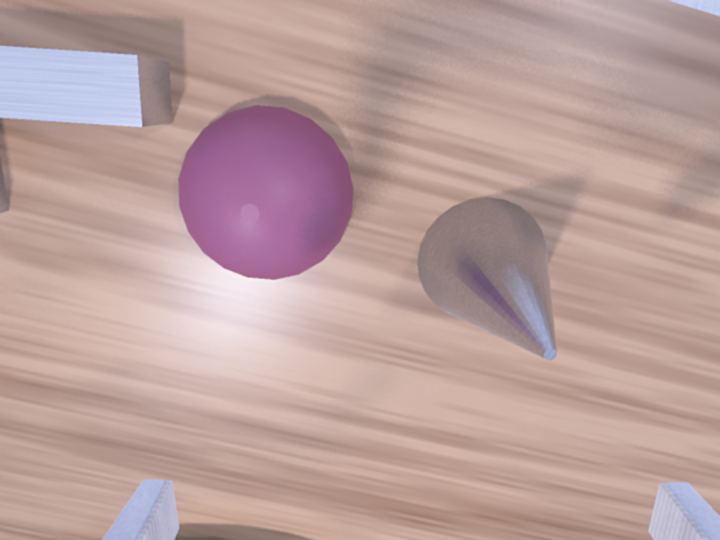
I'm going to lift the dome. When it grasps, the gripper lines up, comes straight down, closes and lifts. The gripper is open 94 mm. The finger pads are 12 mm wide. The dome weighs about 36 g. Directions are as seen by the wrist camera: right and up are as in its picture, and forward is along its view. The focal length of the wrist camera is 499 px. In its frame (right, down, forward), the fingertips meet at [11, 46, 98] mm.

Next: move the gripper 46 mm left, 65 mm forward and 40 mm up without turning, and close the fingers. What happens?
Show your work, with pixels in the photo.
Open fingertips: [110, 290] and [396, 291]
Their height above the table: 25 mm
Way in: clear.
Between the pads: nothing. They close 4 mm short of it.
Answer: The fingers miss it, and close on air.

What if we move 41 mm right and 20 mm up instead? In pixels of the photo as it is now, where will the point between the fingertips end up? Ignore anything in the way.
[619, 404]

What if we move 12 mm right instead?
[475, 506]

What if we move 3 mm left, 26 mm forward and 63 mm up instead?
[390, 202]

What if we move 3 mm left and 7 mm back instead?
[399, 524]

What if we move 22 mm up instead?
[413, 392]

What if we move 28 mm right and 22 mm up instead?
[554, 396]
